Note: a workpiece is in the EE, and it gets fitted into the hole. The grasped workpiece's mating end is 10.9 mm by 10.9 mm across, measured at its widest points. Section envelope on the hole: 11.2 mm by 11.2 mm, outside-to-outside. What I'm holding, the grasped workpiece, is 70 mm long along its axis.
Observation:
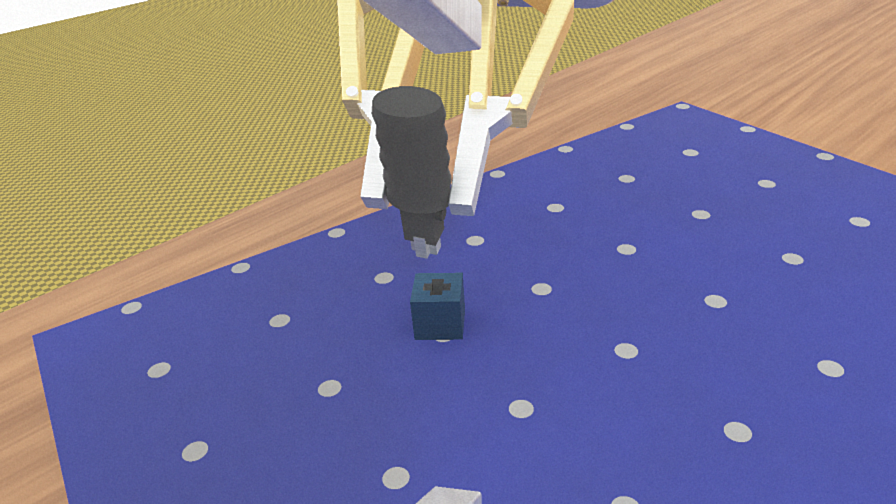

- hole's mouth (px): [437, 286]
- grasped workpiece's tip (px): [426, 248]
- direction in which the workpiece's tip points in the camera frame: [0.07, 0.69, 0.72]
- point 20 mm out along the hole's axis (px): [433, 245]
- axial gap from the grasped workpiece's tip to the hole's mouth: 13.2 mm
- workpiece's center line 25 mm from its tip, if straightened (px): [421, 194]
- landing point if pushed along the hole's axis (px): [429, 275]
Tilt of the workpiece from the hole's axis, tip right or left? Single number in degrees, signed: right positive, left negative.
1
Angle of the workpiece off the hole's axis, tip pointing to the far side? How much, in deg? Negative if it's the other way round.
13
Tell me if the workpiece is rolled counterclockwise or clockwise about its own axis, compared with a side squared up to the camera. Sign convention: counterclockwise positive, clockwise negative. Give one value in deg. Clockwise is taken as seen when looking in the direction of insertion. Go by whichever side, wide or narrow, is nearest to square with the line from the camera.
-26
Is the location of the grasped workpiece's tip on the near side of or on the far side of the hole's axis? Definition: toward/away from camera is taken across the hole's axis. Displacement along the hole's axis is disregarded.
far side
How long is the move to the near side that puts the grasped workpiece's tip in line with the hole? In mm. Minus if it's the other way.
8.7
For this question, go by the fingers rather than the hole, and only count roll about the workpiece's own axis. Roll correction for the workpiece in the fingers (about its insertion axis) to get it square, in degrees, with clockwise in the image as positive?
-8°
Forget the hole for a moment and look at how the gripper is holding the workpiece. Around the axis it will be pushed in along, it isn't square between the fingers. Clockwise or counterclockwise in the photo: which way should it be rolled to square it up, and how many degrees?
counterclockwise, 8 degrees
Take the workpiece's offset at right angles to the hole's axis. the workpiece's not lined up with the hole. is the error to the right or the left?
to the left
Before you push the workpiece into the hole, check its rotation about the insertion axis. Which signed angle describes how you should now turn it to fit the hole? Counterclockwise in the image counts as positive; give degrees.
+16°
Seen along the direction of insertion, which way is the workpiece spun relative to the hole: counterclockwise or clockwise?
It's spun clockwise.
